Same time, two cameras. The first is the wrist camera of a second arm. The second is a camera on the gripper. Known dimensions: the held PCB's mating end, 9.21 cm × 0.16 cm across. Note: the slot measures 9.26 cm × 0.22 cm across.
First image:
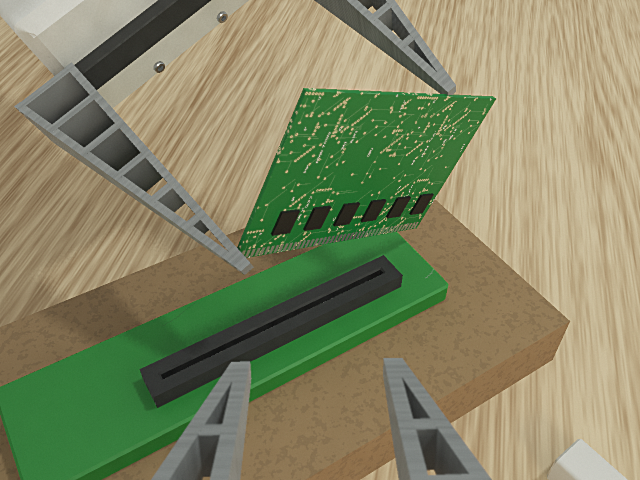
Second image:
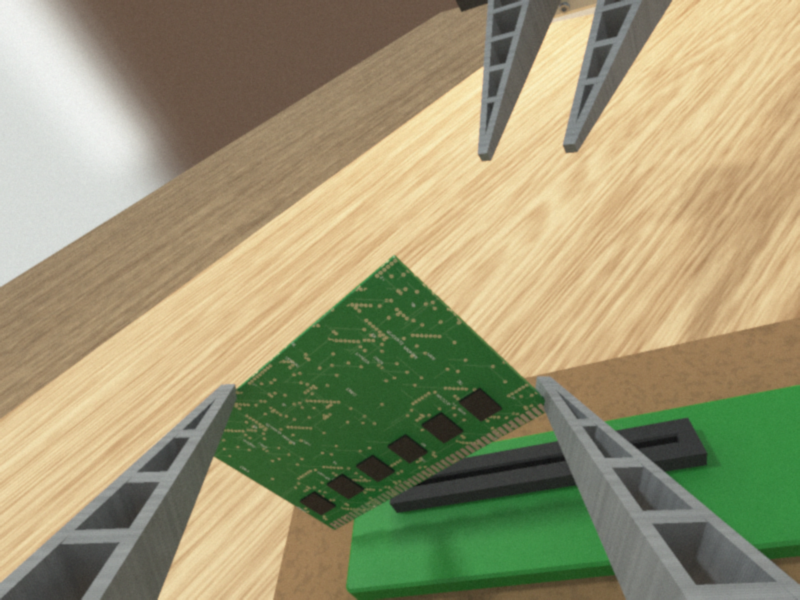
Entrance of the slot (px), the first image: [280, 319]
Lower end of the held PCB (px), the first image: [336, 241]
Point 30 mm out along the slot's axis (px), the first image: [276, 263]
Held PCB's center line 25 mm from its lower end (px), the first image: [363, 189]
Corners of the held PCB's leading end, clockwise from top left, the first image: [238, 255], [410, 226], [413, 229], [241, 259]
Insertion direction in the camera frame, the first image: [-0.02, 0.70, 0.72]
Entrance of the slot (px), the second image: [530, 463]
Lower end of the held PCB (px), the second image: [430, 475]
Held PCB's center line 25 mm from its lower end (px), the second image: [375, 434]
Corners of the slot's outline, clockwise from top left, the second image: [408, 481], [670, 435], [673, 441], [408, 486]
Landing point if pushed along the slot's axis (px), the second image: [447, 501]
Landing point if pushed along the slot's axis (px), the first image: [335, 272]

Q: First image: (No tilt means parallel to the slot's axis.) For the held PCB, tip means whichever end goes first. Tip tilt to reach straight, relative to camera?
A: 7° away from the camera.

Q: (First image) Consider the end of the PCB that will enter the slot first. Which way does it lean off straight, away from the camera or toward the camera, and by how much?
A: Toward the camera, 7°

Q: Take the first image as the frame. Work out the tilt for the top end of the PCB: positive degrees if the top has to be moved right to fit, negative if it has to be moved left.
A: -22°

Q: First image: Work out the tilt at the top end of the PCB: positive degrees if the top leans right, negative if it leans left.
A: +22°

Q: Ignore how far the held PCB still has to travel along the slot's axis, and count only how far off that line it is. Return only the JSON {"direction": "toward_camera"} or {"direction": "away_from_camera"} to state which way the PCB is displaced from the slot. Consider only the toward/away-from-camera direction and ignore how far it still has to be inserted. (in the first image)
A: {"direction": "away_from_camera"}

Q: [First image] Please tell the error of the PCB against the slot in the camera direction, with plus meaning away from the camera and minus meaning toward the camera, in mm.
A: +22.8 mm

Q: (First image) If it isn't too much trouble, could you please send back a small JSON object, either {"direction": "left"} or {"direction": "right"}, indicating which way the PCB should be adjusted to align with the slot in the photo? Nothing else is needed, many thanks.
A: {"direction": "left"}

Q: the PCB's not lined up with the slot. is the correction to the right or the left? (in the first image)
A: to the left

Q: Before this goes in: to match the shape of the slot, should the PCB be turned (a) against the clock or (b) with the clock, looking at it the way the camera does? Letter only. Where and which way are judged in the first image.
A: b

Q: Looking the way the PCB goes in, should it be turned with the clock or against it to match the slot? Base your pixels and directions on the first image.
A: With it
